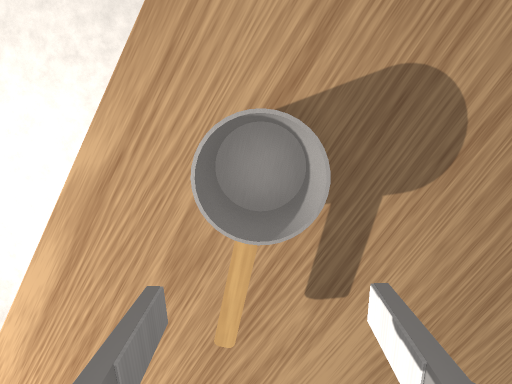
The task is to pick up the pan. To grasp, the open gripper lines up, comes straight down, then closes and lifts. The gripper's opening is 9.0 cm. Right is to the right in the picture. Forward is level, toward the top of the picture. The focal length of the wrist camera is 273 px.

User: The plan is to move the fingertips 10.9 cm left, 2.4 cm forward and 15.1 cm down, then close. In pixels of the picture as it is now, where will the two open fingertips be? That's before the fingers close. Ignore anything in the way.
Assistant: [105, 180] and [197, 177]

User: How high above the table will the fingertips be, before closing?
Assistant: 4.3 cm

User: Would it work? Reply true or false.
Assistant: false
